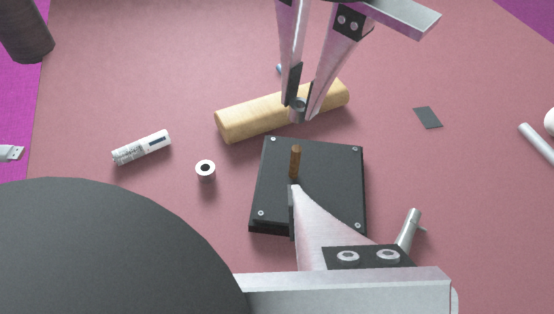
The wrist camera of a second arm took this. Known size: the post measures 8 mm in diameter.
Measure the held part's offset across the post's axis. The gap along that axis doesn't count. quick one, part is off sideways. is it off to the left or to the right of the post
to the left
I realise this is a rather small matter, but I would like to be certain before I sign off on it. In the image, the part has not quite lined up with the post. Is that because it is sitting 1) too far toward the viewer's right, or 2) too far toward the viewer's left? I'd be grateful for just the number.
2
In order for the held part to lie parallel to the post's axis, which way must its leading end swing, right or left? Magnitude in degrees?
Right, 3 degrees
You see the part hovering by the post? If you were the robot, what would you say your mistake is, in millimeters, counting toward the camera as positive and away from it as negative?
-27.2 mm
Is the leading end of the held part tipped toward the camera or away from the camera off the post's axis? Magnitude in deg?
Away, 1 degree
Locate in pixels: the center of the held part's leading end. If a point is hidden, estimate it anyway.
(297, 116)
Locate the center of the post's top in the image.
(296, 148)
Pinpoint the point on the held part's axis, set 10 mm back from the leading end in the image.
(299, 107)
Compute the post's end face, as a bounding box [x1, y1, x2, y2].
[291, 144, 301, 152]
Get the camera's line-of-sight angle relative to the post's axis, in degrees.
40 degrees
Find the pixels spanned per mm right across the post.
1.3
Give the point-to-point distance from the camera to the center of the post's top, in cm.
25.9 cm
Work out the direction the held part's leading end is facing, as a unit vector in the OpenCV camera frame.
[-0.10, 0.60, 0.79]
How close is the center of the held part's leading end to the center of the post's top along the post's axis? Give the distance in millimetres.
6.8 mm
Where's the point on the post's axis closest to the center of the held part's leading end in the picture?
(297, 142)
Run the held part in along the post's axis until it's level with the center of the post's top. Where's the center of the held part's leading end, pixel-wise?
(296, 122)
